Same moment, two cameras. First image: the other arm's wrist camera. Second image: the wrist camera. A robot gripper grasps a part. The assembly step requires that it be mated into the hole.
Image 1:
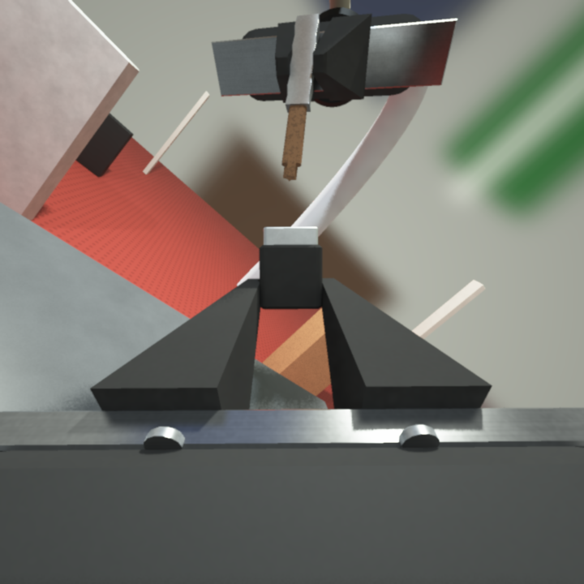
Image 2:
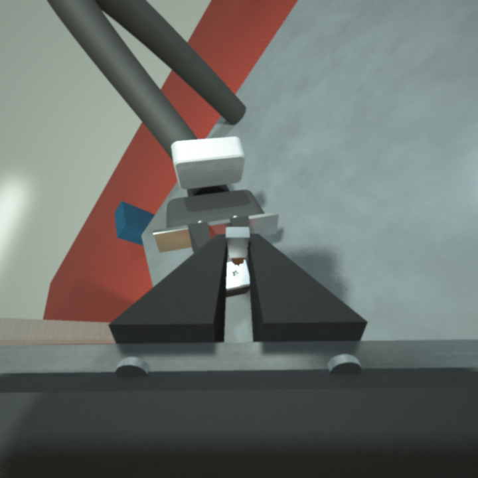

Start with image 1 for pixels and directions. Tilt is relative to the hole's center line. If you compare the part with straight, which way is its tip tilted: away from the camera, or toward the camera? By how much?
Toward the camera, 7 degrees
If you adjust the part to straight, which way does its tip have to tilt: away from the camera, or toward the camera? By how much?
Away from the camera, 7 degrees
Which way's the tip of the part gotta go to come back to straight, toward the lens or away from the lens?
Away
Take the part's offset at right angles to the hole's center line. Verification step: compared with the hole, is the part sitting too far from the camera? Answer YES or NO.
NO
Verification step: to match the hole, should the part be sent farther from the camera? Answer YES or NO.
YES
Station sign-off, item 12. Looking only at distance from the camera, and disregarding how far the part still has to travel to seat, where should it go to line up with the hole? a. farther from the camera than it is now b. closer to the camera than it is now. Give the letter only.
a
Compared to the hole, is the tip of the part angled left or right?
Left.
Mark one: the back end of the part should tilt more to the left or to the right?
left
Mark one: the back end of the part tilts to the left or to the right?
right
